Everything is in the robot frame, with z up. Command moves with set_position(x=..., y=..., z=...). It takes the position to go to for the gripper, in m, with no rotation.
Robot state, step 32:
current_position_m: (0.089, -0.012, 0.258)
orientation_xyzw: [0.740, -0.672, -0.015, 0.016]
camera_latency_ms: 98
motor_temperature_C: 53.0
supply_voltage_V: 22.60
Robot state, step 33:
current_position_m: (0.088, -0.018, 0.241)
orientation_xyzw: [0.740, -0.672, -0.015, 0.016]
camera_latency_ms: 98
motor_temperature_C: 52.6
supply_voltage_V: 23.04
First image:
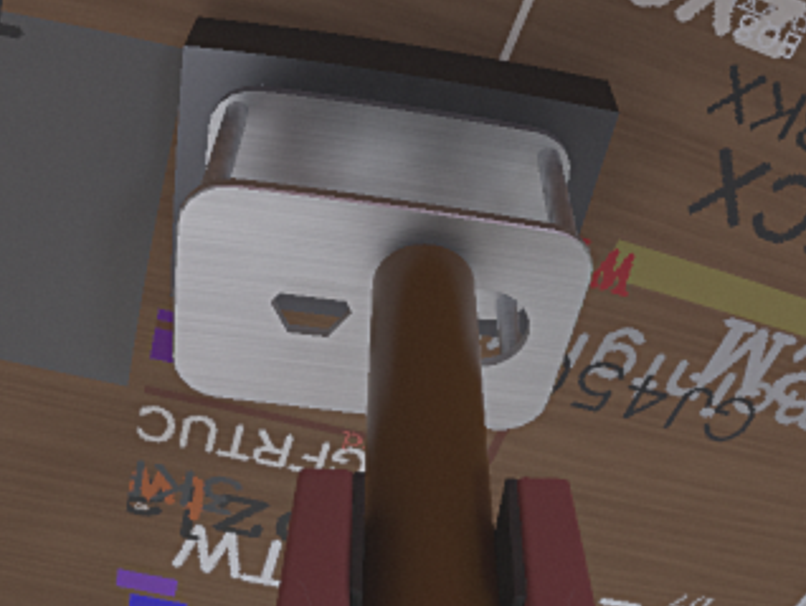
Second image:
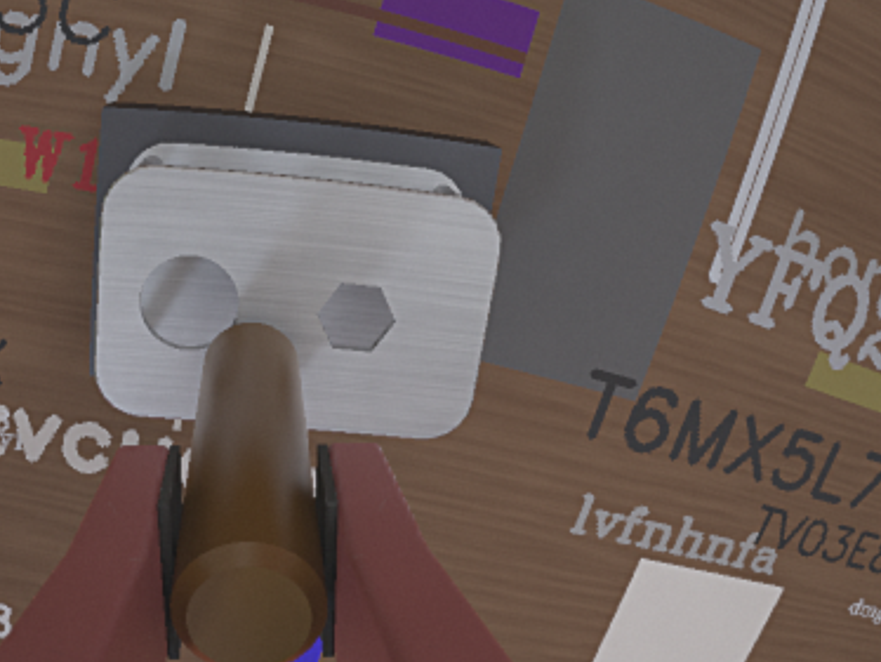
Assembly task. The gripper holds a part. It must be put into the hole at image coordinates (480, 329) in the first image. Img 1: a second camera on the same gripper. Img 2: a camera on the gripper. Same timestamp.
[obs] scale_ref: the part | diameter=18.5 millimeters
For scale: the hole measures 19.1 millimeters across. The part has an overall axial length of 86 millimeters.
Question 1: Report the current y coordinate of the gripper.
-0.018 m
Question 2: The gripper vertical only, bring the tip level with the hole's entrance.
set_position(x=0.088, y=-0.018, z=0.239)
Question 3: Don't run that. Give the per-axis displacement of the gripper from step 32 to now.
(-0.001, -0.006, -0.017)
